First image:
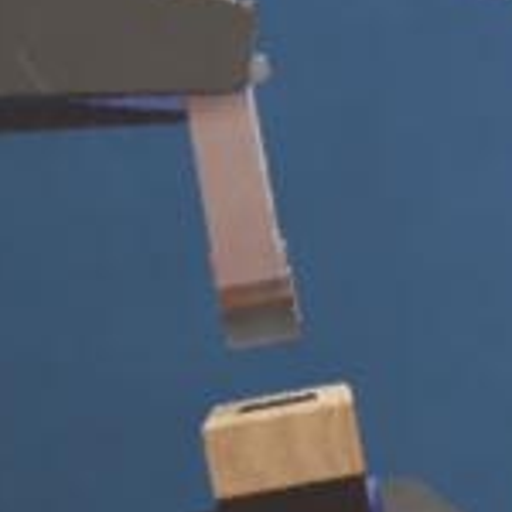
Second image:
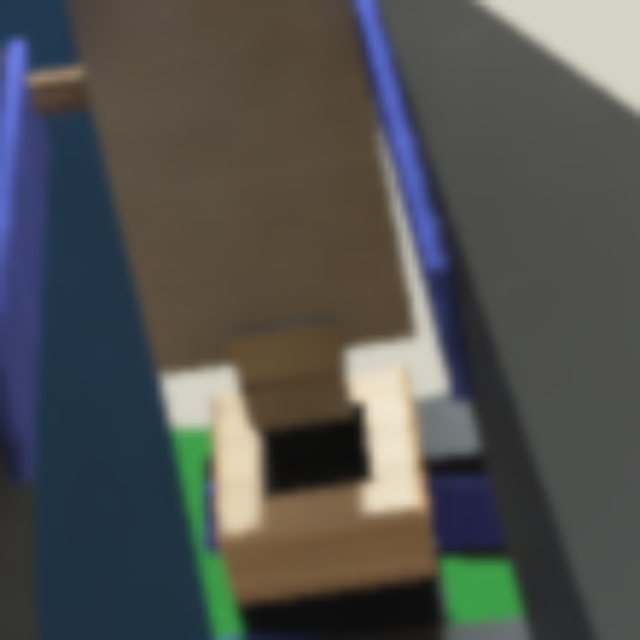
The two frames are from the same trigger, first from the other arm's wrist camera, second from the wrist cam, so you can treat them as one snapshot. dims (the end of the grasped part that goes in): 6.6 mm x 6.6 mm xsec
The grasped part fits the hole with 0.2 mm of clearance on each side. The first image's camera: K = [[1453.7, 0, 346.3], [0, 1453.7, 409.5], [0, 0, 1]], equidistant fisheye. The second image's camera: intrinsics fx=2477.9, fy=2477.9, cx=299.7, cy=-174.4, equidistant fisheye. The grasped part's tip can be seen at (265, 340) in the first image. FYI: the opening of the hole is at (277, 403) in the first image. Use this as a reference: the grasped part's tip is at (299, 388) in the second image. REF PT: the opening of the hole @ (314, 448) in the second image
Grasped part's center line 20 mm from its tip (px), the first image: (225, 122)
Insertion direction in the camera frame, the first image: [0.18, 0.98, 0.12]
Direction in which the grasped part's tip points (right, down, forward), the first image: [0.18, 0.98, 0.12]
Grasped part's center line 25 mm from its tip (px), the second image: (231, 84)
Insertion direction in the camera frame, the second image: [0.15, 0.83, 0.54]
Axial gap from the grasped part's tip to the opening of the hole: 5.8 mm
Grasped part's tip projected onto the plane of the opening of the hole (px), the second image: (312, 450)
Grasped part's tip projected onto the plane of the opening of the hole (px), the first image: (276, 403)
